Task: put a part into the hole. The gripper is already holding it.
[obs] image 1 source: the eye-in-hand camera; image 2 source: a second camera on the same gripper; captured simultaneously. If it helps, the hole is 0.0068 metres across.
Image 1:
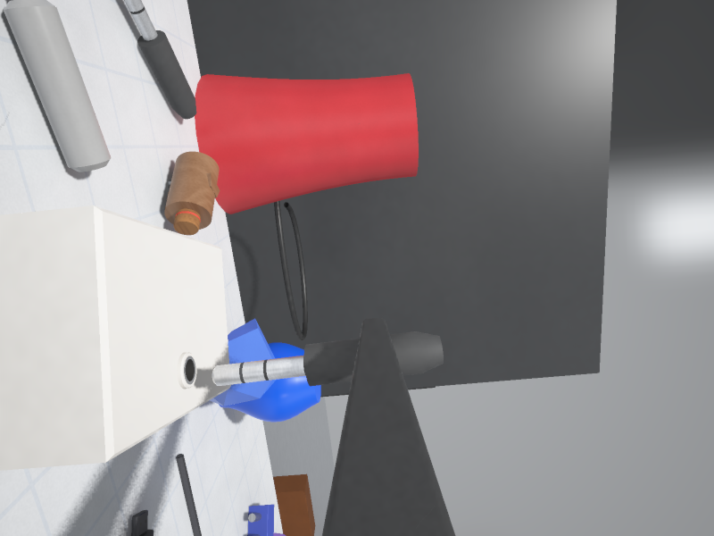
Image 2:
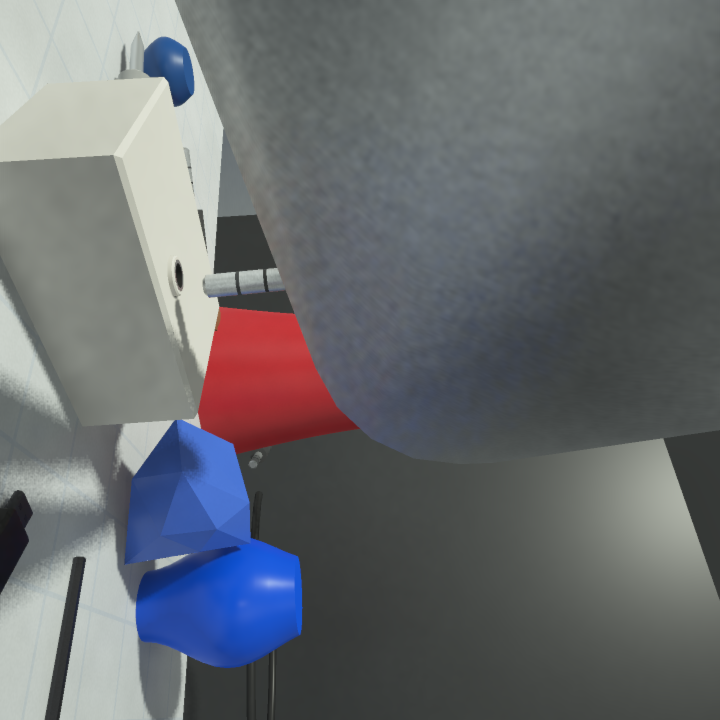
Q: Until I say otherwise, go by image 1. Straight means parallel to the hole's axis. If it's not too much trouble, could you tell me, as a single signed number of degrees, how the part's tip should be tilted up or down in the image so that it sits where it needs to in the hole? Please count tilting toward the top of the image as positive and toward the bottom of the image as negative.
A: +2°

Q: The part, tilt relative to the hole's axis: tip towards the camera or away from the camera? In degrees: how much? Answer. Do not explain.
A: away, 1°

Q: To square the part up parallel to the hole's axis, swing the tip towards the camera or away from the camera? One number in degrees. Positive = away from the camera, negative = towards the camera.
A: -1

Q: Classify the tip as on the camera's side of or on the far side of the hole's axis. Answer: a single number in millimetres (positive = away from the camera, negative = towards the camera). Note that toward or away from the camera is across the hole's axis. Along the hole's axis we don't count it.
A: 2.6

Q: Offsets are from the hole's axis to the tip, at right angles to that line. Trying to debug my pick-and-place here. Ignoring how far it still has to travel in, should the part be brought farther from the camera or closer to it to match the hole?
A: Closer

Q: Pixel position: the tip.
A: (214, 376)

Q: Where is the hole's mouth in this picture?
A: (189, 370)

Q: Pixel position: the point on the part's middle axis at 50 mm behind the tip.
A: (372, 357)

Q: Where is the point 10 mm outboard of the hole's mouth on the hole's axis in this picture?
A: (221, 367)

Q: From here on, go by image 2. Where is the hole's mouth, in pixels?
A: (179, 275)

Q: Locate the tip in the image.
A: (204, 286)

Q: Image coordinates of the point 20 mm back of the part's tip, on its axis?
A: (277, 279)

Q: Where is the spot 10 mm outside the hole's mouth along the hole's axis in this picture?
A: (215, 273)

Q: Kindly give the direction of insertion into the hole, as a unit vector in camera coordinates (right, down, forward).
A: [-1.00, 0.07, -0.02]

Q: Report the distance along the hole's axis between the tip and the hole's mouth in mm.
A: 6.9 mm

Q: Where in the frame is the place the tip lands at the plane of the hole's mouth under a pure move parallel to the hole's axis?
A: (179, 288)

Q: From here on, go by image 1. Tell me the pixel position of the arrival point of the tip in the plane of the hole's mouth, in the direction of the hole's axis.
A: (193, 377)
